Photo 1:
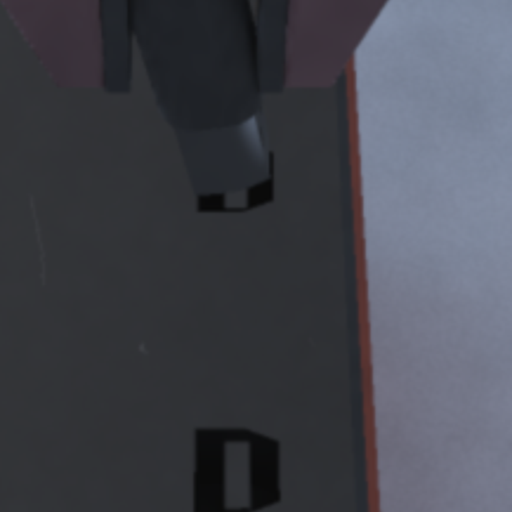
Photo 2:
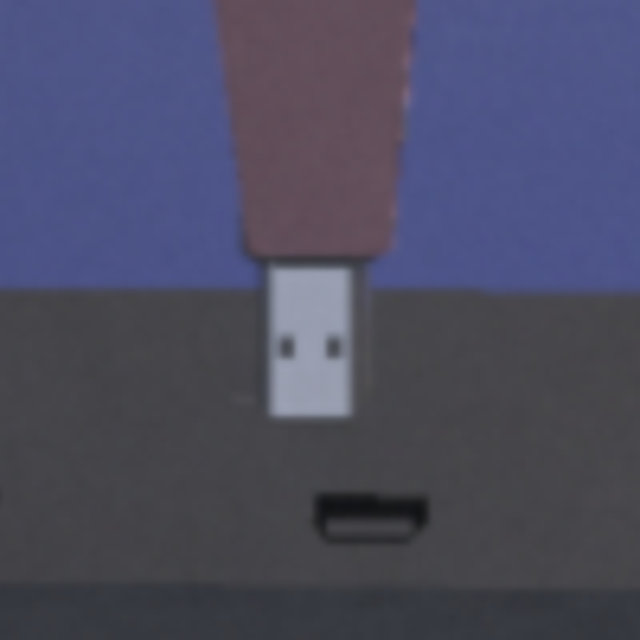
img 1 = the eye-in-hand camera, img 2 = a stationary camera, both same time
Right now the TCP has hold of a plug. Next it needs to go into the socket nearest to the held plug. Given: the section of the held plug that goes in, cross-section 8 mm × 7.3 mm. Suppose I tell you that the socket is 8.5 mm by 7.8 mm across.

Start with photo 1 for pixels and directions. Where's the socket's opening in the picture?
(235, 176)

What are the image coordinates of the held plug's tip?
(232, 158)

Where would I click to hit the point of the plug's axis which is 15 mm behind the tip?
(206, 66)

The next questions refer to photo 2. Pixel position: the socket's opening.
(369, 518)

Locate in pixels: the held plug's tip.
(312, 404)

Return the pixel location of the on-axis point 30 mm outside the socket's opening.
(369, 147)

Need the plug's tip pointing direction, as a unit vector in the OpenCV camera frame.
[0.06, 0.90, 0.44]

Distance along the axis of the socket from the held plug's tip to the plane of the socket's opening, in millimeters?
9 mm

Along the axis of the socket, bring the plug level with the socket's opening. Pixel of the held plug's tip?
(313, 517)

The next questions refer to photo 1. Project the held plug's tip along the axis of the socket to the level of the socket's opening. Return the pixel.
(234, 211)

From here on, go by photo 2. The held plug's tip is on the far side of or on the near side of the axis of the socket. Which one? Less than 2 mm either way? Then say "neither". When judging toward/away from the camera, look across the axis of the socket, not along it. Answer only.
neither

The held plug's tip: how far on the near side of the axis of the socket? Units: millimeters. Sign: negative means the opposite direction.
0

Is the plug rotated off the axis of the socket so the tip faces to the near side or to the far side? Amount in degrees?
near side, 7°

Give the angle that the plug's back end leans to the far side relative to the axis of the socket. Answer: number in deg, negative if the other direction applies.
7

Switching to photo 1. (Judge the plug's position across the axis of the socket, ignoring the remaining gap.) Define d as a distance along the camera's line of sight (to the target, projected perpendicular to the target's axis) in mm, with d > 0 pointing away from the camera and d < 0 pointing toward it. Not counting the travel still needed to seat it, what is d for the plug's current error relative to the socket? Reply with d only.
-4

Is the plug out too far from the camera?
No
